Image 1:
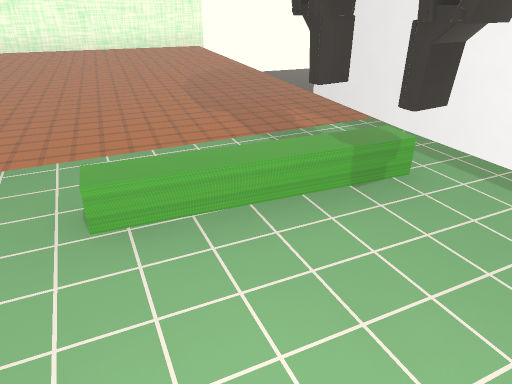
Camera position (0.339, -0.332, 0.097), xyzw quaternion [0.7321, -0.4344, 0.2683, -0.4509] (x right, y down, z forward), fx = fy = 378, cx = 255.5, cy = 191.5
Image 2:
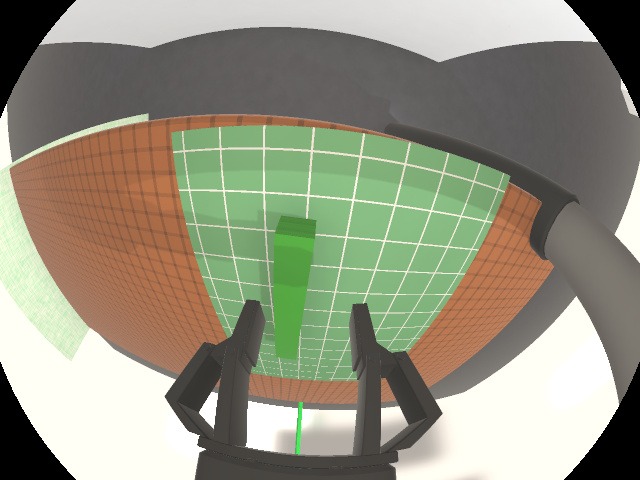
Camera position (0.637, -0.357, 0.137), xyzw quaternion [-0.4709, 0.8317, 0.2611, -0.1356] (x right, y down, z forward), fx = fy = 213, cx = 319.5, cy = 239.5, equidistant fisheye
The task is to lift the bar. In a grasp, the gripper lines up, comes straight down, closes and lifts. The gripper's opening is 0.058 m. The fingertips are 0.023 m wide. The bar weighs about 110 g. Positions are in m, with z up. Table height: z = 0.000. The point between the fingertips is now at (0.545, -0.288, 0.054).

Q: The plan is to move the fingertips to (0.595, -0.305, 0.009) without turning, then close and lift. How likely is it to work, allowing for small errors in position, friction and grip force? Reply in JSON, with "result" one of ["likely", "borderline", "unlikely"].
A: {"result": "borderline"}

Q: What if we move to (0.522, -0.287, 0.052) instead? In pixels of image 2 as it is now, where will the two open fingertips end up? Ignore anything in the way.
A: (283, 326) and (362, 327)

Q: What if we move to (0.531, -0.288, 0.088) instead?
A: (268, 365) and (364, 368)
